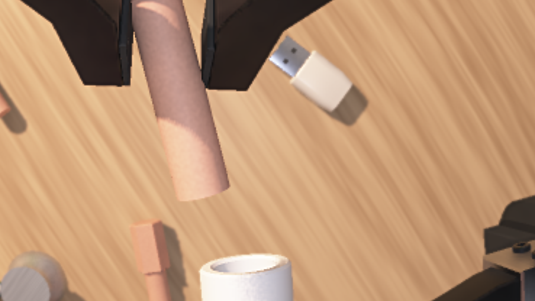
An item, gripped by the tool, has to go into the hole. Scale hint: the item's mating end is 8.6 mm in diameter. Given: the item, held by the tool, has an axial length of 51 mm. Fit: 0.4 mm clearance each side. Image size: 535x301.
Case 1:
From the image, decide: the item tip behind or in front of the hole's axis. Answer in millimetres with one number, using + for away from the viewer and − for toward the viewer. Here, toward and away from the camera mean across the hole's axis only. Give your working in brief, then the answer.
Tip at (203,192), hole at (245,263)
Gap along the axis ≈ 10.0 mm
Pushed straight in, it lands at (209,254)
Its miss has a component of 12.7 px away from the viewer
Scale that way ≈ 1.42 px/mm
Offset = 12.7 / 1.42 = 8.9 mm
Answer: 8.9
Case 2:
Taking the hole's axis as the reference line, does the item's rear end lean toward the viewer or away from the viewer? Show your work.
If it were straight, the item would be seen about 84° from end-on
It's seen about 79° from end-on
Its rear end leans 84 - 79 = 5° toward the viewer, so its tip points away from the viewer
Answer: Toward
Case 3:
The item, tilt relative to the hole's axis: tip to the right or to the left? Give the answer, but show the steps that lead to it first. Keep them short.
Tip at (203,192)
20 mm back along its center line: (171,68)
If it were straight, that would be at (191,66)
The difference has a component of 19.0 px to the left
At about 6.4 px/mm, that's 19.0 / 6.4 = 3.0 mm
Its rear end leans asin(3.0 / 20) = 9° that way, so its tip points to the right
Answer: Right
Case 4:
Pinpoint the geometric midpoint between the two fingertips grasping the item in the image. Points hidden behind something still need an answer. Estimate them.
(166,59)
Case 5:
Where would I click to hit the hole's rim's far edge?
(243,256)
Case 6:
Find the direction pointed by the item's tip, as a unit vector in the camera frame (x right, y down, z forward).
[0.25, 0.97, 0.02]
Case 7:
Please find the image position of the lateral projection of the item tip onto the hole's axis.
(239,195)
